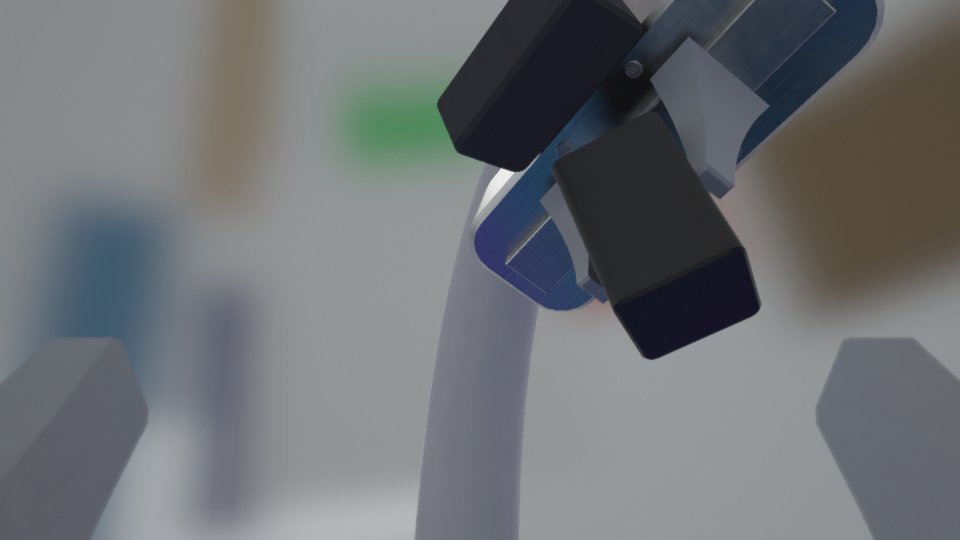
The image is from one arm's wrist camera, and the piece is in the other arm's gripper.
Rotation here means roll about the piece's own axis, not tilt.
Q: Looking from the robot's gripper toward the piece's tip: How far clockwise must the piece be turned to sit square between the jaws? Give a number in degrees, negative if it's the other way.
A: 27.3
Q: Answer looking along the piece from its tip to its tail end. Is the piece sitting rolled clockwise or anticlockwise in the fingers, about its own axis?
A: clockwise
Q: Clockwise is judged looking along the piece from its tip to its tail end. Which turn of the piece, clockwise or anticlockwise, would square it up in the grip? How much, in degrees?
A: 27.3° anticlockwise
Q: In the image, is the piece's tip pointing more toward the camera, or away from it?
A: toward
